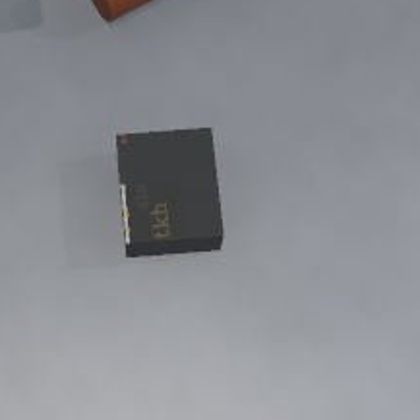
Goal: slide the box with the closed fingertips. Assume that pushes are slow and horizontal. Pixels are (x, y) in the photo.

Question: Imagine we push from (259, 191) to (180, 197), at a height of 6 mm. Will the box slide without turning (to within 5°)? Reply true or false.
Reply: true
